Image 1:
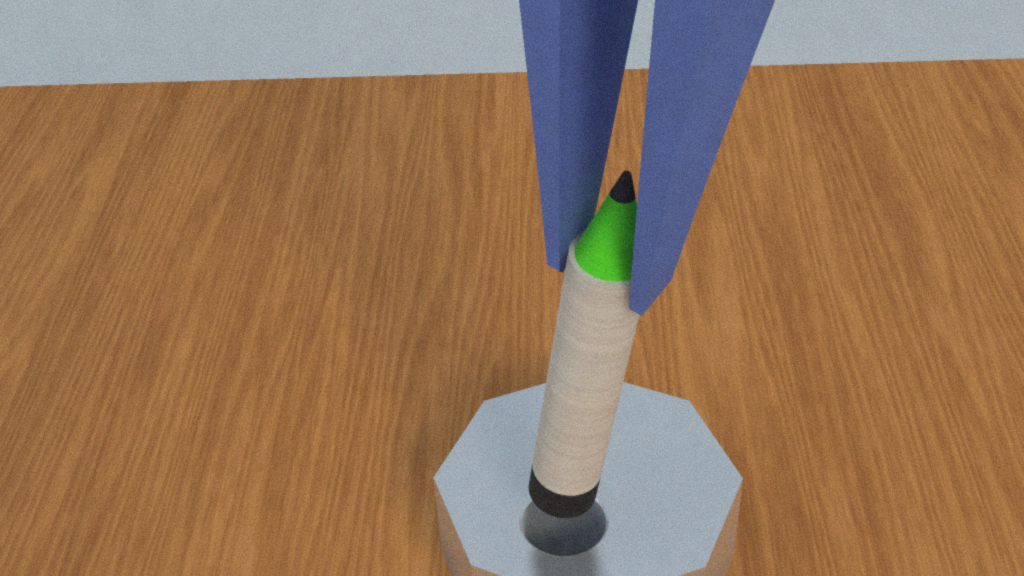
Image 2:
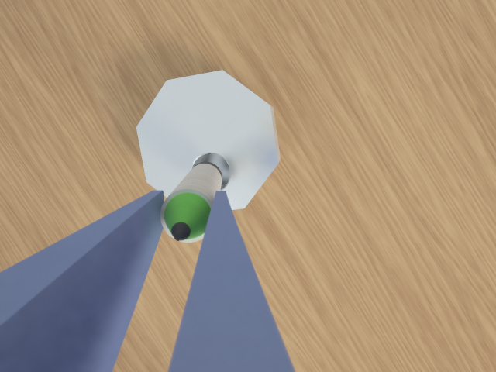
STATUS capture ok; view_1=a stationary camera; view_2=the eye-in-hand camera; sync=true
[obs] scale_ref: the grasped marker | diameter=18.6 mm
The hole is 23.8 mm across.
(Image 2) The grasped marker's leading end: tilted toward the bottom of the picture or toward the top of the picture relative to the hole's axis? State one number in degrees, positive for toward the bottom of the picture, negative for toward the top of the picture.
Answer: -0.5
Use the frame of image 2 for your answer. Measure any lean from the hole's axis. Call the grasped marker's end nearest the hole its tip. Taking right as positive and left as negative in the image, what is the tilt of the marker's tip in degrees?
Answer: -9.4°
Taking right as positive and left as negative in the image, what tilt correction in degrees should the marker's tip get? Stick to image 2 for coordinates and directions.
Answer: 9.4°
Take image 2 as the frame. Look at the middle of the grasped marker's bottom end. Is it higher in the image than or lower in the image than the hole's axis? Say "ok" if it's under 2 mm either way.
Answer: ok
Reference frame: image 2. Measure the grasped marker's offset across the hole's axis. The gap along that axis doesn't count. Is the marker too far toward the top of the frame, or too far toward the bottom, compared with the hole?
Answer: Too far toward the bottom
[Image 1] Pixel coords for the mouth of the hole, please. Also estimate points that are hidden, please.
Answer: (563, 520)
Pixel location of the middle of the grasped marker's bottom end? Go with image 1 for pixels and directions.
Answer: (562, 491)
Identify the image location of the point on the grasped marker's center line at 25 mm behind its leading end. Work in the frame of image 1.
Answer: (573, 434)
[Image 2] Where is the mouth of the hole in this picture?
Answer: (210, 173)
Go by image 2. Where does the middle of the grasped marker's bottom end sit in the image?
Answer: (206, 177)
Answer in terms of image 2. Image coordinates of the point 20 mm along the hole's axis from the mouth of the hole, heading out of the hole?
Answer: (202, 177)
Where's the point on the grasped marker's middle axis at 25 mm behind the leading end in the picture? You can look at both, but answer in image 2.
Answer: (202, 184)
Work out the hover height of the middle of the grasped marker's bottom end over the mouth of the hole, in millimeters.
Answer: 13.1
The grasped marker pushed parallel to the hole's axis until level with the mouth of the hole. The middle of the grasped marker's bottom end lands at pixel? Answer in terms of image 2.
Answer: (210, 174)
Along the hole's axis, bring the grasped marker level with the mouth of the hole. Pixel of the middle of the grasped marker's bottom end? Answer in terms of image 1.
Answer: (562, 522)
